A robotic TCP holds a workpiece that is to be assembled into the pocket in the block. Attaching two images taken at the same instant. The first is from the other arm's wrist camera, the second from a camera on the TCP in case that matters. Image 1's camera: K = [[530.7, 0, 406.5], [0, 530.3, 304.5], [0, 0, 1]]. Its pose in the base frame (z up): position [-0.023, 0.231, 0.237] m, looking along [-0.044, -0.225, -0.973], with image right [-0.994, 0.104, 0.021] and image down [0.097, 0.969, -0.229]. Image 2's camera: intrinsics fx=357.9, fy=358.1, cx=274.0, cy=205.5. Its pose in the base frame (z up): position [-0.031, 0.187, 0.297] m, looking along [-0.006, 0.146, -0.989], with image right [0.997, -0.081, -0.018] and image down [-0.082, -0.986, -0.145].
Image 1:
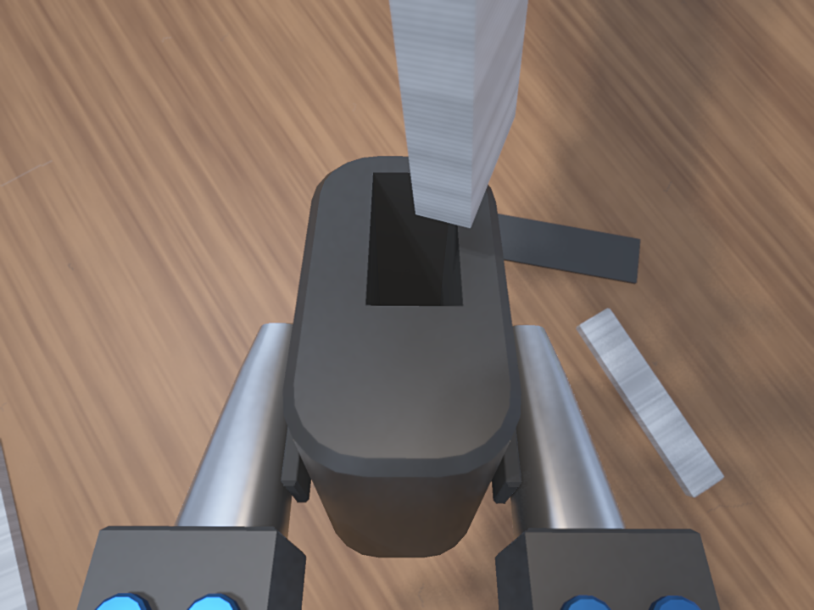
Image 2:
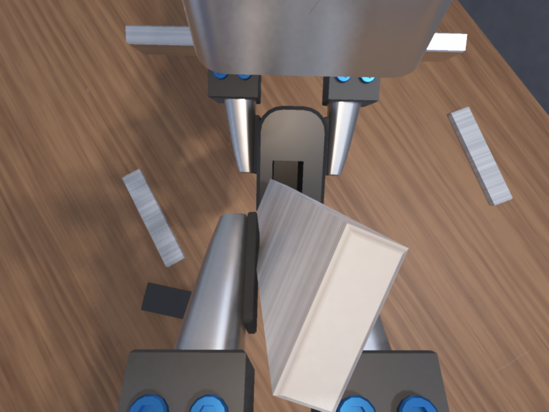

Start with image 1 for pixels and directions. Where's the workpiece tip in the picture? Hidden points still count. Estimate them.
[467, 167]
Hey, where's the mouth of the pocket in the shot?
[413, 232]
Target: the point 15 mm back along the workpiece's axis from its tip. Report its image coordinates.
[469, 42]
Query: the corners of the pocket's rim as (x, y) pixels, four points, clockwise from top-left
[373, 172], [453, 173], [463, 306], [365, 305]
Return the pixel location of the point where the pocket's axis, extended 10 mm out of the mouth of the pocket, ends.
[416, 164]
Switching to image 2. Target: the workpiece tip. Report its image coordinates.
[269, 205]
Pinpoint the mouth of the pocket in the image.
[286, 191]
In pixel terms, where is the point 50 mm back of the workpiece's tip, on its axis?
[289, 238]
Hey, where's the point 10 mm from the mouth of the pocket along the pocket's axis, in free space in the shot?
[287, 197]
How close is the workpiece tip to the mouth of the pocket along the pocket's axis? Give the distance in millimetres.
7 mm
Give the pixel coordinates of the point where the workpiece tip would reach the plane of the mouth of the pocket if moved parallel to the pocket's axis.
[269, 201]
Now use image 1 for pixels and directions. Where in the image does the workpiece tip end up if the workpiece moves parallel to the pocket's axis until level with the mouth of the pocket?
[461, 212]
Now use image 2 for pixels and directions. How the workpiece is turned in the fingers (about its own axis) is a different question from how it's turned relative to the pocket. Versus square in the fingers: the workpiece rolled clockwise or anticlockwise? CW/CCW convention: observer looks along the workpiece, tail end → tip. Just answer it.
Clockwise
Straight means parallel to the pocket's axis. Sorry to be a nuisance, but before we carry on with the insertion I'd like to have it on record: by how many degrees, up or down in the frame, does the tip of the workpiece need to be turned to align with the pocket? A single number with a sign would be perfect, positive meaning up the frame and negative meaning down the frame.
+6°
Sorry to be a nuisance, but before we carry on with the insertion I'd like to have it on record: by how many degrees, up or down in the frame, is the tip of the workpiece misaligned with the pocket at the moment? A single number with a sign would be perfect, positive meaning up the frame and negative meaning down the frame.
-6°
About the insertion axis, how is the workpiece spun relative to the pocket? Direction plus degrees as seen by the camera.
CW 21°
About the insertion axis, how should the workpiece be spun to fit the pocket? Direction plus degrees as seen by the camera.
CCW 21°
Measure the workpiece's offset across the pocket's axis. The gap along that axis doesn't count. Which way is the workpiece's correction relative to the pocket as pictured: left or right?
Right
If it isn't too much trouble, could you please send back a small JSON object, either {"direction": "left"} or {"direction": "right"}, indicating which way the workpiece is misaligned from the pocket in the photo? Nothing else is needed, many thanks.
{"direction": "left"}
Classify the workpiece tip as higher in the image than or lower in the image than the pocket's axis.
Lower
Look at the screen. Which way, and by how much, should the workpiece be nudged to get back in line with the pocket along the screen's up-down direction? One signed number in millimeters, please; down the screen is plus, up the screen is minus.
-3 mm
